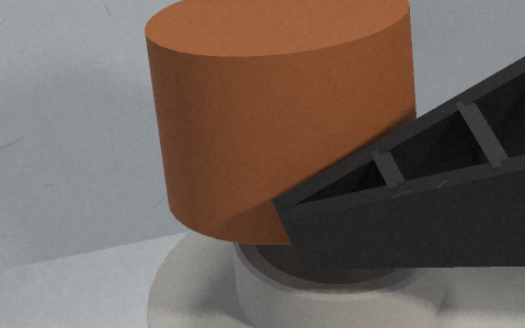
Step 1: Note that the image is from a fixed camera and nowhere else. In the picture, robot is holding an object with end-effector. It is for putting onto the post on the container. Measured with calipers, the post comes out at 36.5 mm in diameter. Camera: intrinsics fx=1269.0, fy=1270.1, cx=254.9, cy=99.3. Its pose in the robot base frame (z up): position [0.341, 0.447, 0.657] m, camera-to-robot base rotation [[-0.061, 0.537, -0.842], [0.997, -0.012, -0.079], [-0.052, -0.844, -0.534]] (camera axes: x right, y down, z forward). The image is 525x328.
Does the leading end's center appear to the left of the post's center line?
yes
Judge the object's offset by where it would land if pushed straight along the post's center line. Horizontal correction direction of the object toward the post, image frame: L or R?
R
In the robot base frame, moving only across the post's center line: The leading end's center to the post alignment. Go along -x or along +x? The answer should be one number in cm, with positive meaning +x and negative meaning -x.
-0.07
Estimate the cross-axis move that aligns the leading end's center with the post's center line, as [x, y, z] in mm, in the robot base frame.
[-0.7, 7.4, 0.0]
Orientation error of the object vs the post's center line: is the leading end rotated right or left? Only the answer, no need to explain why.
right
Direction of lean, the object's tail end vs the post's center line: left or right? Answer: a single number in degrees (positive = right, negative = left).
-3
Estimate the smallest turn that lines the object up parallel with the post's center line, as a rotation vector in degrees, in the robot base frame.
[-4, 12, 0]
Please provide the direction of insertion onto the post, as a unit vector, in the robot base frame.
[0.00, 0.00, -1.00]
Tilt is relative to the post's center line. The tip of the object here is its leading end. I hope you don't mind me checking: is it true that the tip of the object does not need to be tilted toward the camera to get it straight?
Yes
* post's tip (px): (338, 226)
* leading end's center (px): (293, 188)
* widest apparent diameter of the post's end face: 205 px
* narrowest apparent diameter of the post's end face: 127 px
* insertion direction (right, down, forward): [0.05, 0.84, 0.53]
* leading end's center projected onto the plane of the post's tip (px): (295, 229)
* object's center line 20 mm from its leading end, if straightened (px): (289, 86)
